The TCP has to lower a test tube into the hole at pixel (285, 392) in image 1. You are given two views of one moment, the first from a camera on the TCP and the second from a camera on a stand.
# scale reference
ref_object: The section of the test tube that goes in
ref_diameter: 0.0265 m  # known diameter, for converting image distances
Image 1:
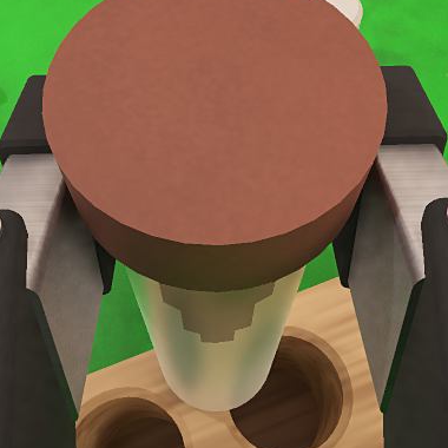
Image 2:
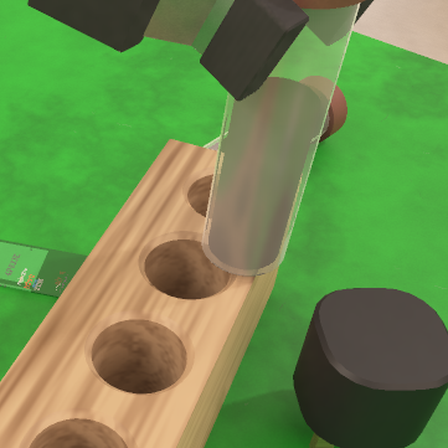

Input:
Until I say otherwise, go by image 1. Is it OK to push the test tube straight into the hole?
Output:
Not yet. Swing the test tube's top 2° down in the image, pivoting on its bottom. Shift the test tube 16 mm right and 8 mm down in the image. Then slide it straight in.
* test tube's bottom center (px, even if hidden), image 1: (215, 354)
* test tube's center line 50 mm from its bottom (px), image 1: (215, 281)
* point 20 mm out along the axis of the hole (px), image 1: (293, 377)
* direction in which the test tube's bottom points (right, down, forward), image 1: [-0.01, 0.48, 0.88]
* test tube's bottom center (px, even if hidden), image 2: (242, 248)
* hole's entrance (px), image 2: (187, 263)
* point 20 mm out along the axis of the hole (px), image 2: (194, 216)
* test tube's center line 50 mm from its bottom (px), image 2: (273, 119)
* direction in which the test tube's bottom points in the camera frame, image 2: [0.02, 0.67, 0.74]
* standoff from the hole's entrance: 2 mm
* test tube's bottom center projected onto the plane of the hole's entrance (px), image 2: (241, 253)
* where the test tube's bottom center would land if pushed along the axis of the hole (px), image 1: (216, 355)
